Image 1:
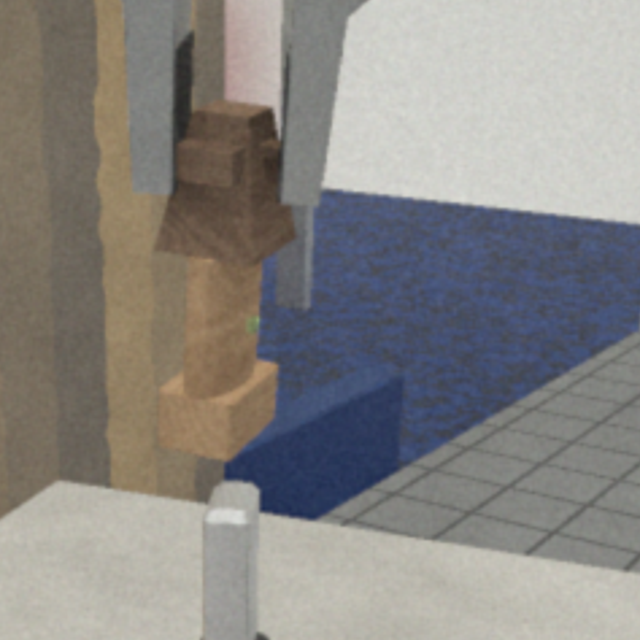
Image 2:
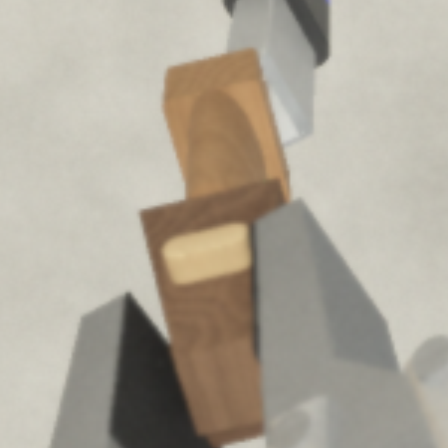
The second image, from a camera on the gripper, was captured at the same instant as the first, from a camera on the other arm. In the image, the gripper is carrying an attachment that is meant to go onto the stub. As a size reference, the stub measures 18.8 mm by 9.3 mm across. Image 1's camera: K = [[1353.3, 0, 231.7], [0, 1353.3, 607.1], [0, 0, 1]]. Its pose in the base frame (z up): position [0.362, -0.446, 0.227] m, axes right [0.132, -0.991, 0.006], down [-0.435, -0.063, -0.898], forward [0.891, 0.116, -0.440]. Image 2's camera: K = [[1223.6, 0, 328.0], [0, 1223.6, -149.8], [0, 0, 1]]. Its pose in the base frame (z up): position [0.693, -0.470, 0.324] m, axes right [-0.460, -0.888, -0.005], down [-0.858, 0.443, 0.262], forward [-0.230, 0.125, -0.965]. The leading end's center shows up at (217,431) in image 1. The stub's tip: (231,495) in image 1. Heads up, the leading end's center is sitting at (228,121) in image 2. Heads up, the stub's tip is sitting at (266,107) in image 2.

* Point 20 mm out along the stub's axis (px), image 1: (232,397)
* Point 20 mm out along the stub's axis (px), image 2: (259,165)
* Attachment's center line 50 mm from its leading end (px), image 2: (228,323)
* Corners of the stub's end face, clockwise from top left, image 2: (227,77), (261,61), (305,136), (271,152)
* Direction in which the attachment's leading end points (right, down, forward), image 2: [-0.08, -0.30, 0.95]
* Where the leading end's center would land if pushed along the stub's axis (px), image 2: (233,91)
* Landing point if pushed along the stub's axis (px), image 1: (217,484)
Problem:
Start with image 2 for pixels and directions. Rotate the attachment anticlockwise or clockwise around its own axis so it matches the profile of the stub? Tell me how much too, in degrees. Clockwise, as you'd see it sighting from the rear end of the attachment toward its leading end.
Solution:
Anticlockwise, 15°
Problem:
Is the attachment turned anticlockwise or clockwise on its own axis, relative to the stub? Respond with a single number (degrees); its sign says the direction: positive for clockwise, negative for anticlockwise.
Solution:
15
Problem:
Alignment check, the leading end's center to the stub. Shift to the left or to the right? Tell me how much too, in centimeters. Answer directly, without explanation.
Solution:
Right, 0.6 cm
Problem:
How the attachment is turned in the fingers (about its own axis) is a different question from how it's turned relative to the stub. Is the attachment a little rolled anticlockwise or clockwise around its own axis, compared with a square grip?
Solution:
Clockwise
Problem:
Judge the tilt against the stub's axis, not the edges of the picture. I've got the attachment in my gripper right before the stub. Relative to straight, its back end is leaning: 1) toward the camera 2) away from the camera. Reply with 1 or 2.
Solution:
2
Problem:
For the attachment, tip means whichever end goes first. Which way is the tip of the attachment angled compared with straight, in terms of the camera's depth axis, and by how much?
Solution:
Toward the camera, 2°
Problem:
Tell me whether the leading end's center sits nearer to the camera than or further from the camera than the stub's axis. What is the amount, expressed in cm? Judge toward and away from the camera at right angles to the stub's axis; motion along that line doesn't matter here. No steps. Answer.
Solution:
Nearer, 0.2 cm
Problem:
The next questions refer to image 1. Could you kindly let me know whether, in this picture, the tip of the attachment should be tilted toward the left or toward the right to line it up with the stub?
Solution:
The tip should be tilted toward the right.
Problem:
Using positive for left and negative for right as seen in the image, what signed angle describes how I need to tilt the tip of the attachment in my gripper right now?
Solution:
-3°
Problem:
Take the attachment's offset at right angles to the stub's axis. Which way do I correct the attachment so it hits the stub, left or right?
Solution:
right
